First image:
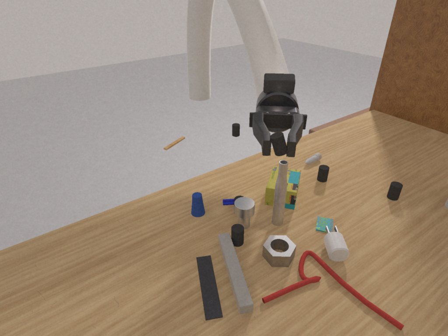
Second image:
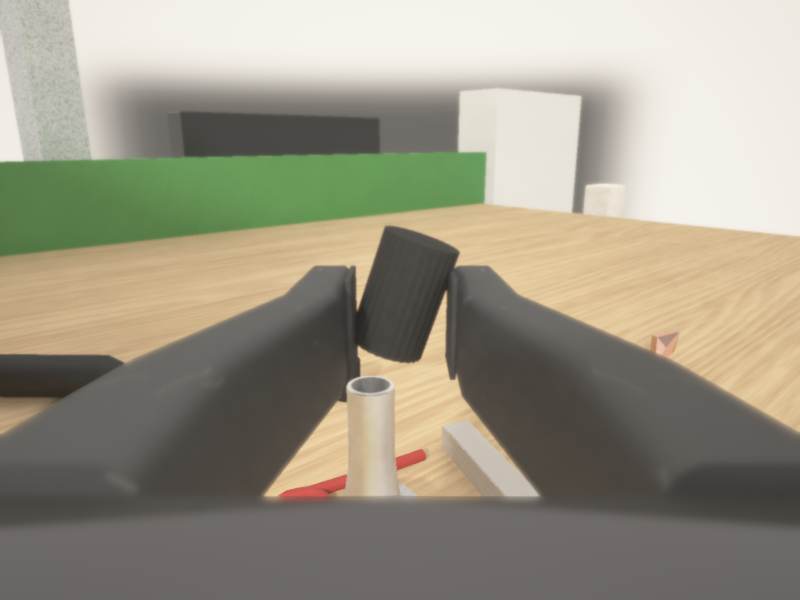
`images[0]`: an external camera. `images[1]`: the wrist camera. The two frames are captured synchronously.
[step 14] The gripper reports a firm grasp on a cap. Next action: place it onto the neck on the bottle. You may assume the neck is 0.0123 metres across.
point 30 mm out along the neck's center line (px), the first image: x=285, y=142
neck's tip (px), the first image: x=283, y=162
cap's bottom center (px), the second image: x=385, y=345
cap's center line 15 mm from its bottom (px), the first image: x=278, y=143
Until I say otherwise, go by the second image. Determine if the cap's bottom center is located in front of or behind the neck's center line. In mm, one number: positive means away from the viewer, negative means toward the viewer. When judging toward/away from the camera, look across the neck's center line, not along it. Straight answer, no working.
-5
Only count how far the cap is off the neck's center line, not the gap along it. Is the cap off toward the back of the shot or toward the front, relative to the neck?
Toward the front
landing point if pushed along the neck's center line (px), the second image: x=386, y=392
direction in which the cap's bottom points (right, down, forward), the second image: [-0.32, 0.91, 0.26]
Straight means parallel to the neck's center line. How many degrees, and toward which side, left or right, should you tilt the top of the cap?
18 degrees, left
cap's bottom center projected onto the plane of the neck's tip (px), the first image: x=280, y=160
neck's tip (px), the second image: x=370, y=384
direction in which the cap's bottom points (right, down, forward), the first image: [0.32, 0.82, 0.47]
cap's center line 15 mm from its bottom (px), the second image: x=405, y=288
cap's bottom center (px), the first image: x=281, y=152
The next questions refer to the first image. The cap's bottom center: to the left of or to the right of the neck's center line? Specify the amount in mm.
left, 4 mm
